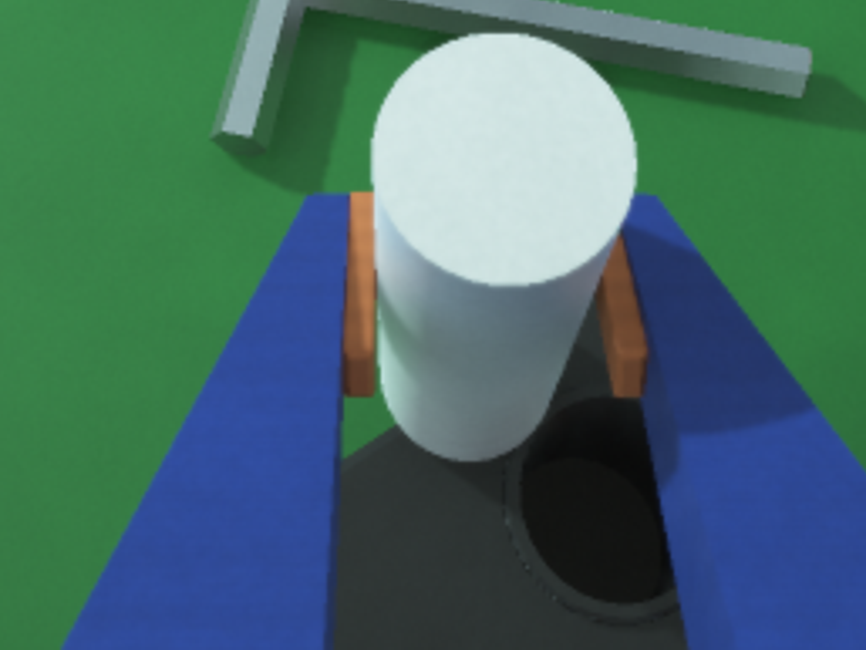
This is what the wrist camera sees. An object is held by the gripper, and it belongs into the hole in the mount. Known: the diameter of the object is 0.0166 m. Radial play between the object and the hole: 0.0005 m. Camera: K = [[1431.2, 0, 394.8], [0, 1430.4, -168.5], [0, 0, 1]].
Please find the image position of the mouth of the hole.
(615, 496)

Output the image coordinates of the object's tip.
(466, 367)

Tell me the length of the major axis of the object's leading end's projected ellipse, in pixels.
181

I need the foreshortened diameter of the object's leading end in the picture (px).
172

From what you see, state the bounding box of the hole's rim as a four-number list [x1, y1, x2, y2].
[519, 396, 711, 603]

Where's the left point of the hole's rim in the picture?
(519, 495)

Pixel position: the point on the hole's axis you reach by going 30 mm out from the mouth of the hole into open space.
(674, 415)

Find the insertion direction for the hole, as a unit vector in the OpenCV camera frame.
[-0.02, 0.58, 0.82]

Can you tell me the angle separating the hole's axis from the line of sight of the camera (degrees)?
14

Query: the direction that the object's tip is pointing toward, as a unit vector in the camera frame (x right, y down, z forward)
[0.00, 0.55, 0.83]

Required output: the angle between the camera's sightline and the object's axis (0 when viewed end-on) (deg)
13

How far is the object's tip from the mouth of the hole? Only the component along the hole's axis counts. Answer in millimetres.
Can't tell exactly from nearly end-on: probably 0 to 9 mm. A side view would settle it.

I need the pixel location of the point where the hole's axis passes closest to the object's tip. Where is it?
(616, 495)

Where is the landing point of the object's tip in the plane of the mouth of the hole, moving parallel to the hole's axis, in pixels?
(466, 369)

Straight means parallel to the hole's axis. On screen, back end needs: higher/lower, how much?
Higher, 2°

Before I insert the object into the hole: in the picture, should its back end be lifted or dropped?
Lifted

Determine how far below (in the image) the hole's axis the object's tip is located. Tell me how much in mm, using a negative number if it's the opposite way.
-11.2
